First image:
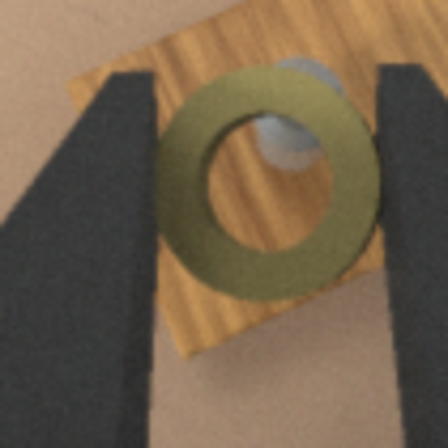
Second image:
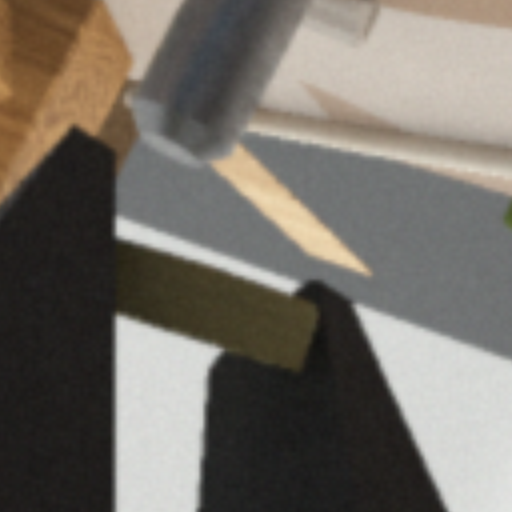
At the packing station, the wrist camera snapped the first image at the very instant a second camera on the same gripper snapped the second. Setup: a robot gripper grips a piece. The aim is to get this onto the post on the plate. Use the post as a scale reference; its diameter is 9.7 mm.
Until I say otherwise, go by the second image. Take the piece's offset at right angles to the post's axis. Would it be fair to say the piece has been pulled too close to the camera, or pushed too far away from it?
pulled
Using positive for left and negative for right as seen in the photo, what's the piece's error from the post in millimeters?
-5.9 mm
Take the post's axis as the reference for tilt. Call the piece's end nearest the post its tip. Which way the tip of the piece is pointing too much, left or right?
It points too much to the left.
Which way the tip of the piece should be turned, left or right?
It should be turned to the right.
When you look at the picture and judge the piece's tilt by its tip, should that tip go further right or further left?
The tip should go further right.
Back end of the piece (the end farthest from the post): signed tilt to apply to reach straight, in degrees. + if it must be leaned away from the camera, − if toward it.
-4°
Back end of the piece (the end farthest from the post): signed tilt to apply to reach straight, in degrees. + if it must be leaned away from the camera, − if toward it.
-4°
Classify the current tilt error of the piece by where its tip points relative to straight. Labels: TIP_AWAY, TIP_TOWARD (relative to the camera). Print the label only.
TIP_TOWARD
